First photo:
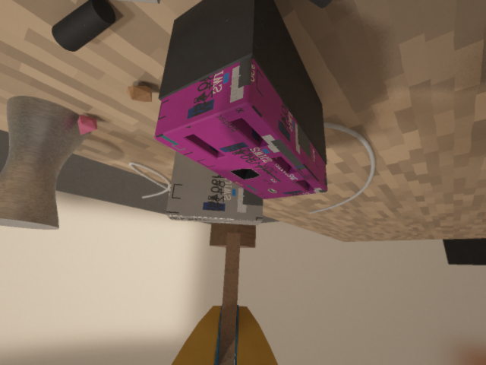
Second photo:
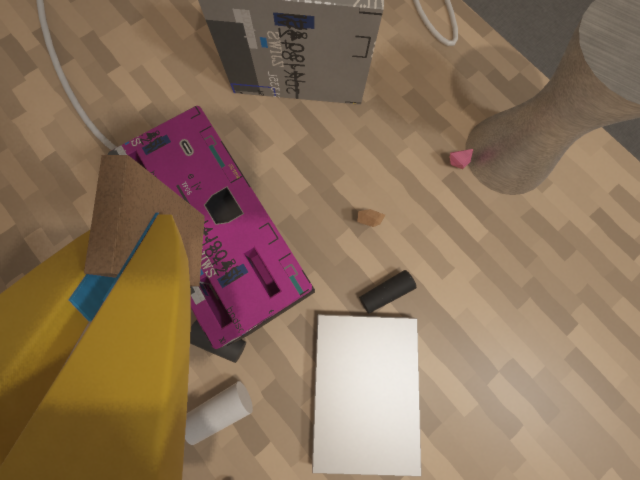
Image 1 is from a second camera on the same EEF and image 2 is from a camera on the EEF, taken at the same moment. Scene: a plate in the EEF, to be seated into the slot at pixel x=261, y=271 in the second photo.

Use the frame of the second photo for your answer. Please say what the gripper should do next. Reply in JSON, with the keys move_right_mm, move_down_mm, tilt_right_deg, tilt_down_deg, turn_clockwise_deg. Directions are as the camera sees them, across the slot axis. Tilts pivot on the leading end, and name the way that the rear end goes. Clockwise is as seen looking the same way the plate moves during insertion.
{"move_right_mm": 16.9, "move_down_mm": 3.4, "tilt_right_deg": 0, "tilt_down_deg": 0, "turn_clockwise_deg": -33}

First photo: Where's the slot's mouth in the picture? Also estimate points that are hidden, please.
(206, 148)

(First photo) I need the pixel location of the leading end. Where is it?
(234, 236)

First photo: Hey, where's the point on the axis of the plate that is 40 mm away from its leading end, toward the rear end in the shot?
(228, 335)

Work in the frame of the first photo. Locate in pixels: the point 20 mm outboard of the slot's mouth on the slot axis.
(202, 184)

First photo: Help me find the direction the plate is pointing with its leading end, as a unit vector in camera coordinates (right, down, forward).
[0.05, -0.94, 0.34]

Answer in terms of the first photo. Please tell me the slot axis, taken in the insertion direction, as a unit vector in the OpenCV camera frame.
[0.05, -0.94, 0.34]

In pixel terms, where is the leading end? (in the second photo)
(194, 250)

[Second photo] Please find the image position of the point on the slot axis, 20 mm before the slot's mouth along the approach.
(254, 267)

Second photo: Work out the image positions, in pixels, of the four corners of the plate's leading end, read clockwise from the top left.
(189, 216), (204, 216), (199, 286), (183, 286)

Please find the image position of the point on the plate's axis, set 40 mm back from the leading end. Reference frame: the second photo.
(129, 221)

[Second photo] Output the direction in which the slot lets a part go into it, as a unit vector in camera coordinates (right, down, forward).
[-0.02, 0.20, 0.98]

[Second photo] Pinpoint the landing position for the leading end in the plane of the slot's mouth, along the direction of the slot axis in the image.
(227, 265)

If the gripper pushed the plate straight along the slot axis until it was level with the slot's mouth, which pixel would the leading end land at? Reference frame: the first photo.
(239, 152)

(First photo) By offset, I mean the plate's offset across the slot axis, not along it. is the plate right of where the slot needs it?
yes

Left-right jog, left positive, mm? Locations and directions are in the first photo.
17.2 mm
